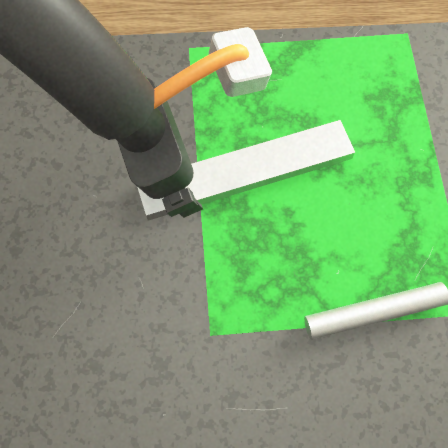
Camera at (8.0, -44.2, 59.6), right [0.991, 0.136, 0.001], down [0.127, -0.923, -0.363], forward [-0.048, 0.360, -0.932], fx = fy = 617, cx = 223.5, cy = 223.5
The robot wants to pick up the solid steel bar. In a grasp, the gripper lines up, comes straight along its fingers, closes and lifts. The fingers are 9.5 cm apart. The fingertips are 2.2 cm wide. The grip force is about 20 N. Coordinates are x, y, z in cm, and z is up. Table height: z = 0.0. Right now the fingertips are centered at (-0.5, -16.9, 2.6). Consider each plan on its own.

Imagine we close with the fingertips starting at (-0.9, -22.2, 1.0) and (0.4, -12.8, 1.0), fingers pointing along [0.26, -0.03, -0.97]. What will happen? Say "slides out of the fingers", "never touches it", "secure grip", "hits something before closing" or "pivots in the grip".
slides out of the fingers

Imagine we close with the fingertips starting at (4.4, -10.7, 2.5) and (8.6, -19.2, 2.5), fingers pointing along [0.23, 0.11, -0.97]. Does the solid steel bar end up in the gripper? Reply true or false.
false

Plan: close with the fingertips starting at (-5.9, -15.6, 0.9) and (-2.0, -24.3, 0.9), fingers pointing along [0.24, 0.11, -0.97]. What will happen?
It swings in the fingers, since they grip too far from its center of mass.

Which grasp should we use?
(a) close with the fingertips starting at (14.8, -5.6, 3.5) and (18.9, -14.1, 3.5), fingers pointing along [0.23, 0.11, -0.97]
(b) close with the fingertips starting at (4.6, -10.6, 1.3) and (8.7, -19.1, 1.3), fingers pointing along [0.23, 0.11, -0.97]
(b)

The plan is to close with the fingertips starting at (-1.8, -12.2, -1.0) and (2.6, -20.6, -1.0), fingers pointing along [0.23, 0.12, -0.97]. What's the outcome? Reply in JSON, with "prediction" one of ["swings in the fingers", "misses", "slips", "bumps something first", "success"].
{"prediction": "bumps something first"}

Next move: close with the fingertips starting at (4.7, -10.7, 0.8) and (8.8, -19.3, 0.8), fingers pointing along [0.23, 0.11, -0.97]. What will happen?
It's held firmly, and lifts cleanly.

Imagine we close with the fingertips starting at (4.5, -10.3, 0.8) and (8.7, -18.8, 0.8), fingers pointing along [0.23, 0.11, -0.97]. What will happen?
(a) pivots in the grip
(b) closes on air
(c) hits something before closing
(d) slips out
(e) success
e

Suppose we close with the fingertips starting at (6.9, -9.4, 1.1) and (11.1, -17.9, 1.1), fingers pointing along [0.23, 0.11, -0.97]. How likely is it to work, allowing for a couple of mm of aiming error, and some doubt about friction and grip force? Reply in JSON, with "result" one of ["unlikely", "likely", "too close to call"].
{"result": "too close to call"}
